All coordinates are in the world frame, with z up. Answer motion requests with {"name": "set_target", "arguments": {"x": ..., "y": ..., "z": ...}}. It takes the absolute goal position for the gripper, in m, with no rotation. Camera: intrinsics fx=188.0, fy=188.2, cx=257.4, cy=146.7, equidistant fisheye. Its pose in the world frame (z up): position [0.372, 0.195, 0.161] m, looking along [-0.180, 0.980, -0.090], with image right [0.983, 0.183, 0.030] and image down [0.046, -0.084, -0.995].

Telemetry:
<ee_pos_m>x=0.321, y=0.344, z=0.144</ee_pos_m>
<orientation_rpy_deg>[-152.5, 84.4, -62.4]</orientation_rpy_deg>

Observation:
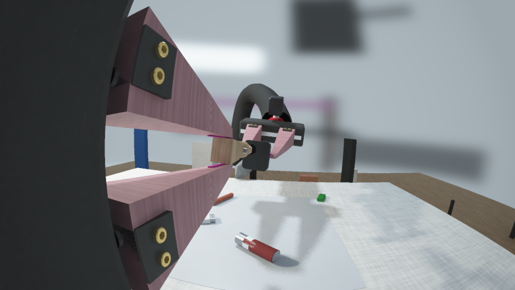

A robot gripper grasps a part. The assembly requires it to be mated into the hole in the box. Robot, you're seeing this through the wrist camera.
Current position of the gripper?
x=0.321, y=0.344, z=0.144
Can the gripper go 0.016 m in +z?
{"name": "set_target", "arguments": {"x": 0.321, "y": 0.344, "z": 0.160}}
